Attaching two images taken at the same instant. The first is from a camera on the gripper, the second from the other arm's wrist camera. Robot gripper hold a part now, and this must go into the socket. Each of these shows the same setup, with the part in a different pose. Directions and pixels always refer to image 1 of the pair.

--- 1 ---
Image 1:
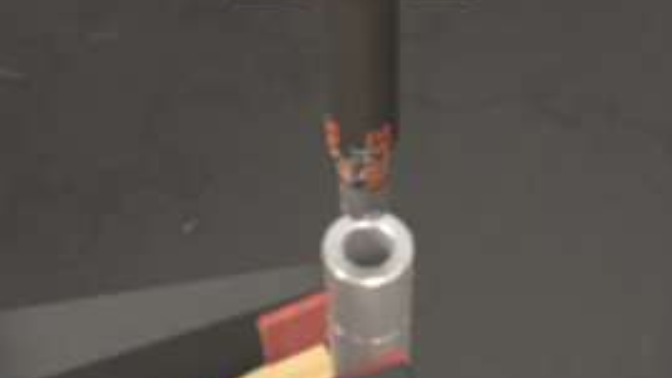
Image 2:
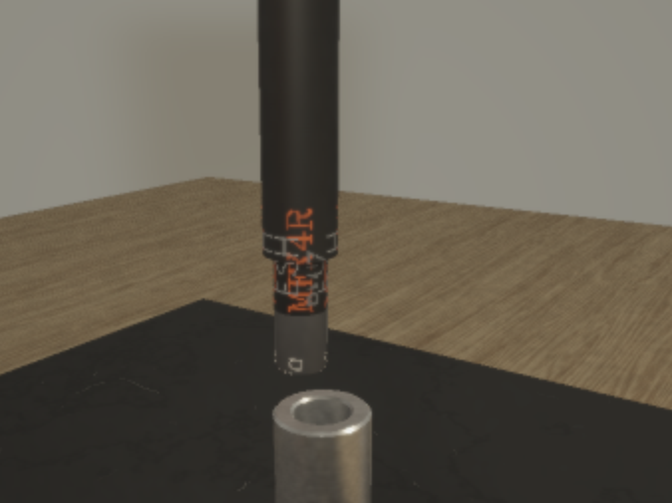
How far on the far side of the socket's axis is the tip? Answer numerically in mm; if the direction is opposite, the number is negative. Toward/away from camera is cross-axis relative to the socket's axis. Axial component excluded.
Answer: 2.8

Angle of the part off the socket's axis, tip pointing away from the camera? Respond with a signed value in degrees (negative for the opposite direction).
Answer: 1

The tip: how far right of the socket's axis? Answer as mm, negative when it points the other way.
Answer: -0.3

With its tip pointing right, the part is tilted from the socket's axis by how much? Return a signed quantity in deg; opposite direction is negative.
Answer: 1

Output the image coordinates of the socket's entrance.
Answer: (368, 245)

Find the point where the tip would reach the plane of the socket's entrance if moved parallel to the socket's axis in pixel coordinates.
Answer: (365, 229)

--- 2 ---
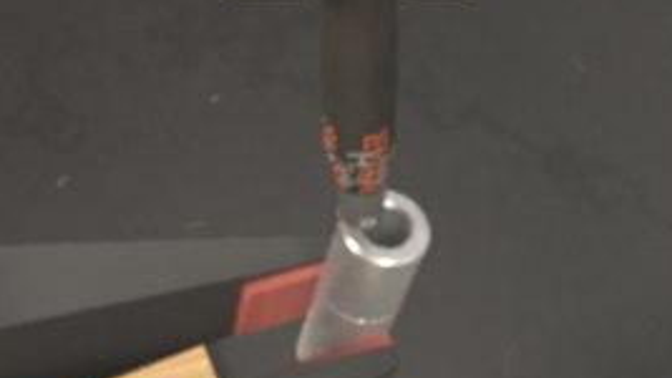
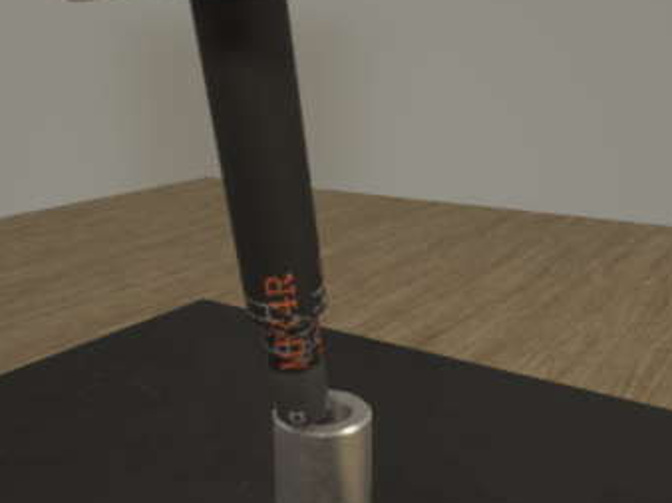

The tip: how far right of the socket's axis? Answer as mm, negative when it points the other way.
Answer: -4.1

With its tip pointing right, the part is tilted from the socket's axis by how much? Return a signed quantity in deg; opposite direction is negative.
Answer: 12

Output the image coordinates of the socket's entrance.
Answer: (386, 225)

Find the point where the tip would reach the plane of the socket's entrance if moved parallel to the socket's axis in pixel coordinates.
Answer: (359, 217)

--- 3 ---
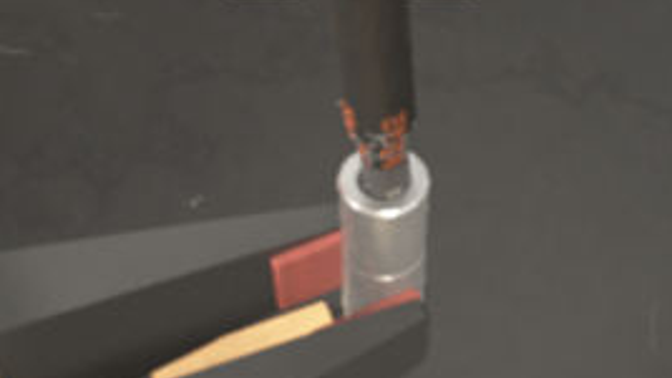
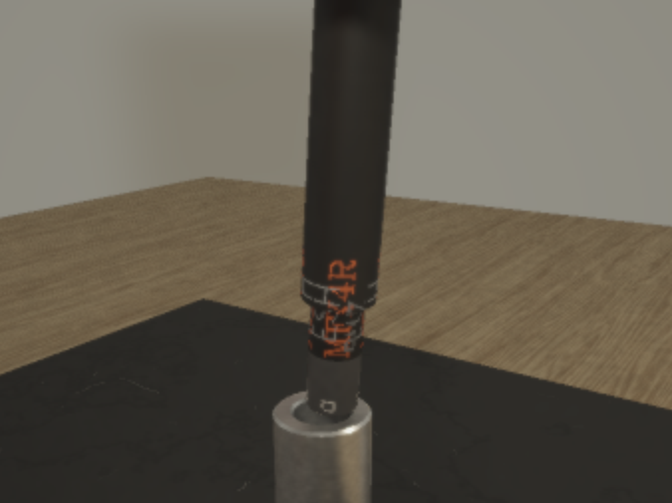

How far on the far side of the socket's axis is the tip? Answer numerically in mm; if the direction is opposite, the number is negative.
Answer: -1.2

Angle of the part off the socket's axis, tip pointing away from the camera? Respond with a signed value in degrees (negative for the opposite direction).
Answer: 6

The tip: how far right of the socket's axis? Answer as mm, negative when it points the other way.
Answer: 0.5

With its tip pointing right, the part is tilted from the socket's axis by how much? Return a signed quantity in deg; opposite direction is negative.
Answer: 3

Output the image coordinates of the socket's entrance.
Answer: (383, 178)

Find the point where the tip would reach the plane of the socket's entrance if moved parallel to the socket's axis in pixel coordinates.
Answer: (387, 184)

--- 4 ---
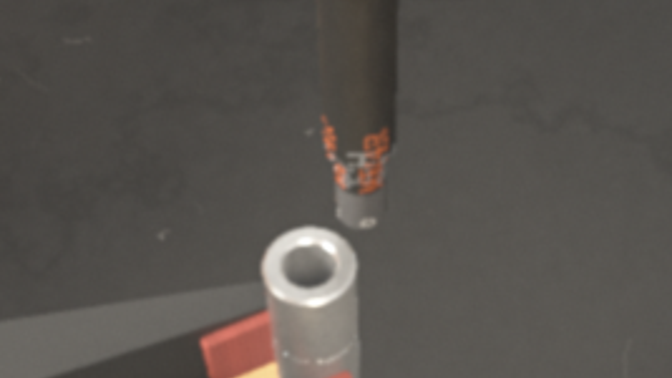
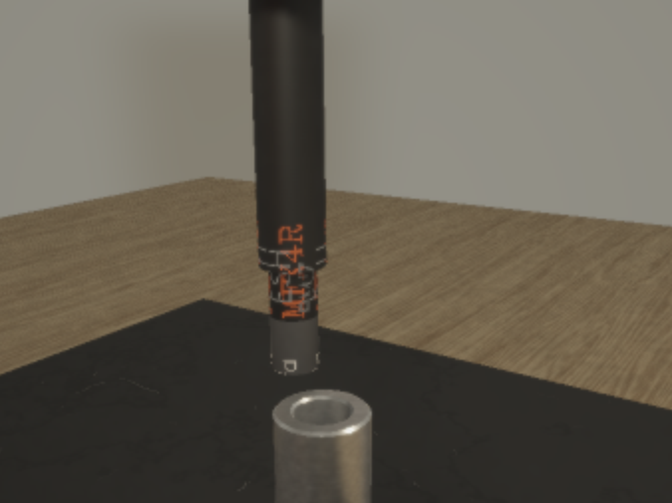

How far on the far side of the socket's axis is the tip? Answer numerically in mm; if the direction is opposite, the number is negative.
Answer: 7.5

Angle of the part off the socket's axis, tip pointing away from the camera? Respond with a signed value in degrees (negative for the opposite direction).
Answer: 0

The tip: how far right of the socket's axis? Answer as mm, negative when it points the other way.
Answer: 7.9

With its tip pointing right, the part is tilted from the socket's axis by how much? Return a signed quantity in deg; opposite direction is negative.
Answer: 0

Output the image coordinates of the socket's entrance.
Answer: (309, 264)

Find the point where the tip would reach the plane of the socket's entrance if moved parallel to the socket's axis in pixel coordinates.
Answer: (361, 218)
